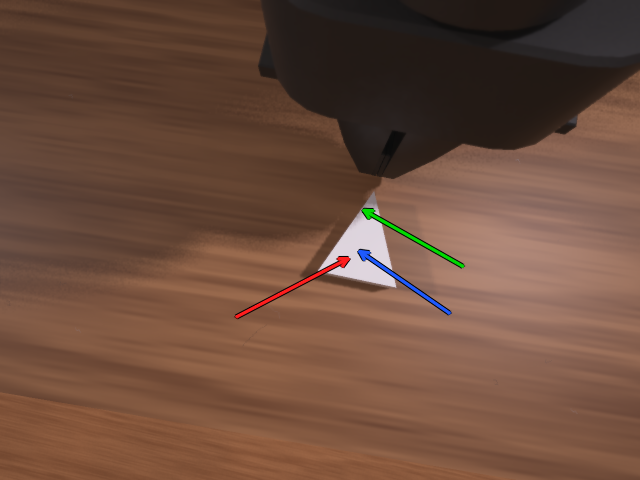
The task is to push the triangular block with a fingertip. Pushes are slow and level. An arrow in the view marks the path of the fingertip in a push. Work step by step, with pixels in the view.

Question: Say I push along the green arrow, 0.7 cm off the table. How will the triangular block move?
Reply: Center of mass: [361, 251]
Path: [462, 266] to [364, 210]
Looking along the push, its line passes 1.8 cm right of the center of mass.
Pushing on the right turns it counterclockwise.
Answer: It slides, and turns counterclockwise by about 40° (seen from above).
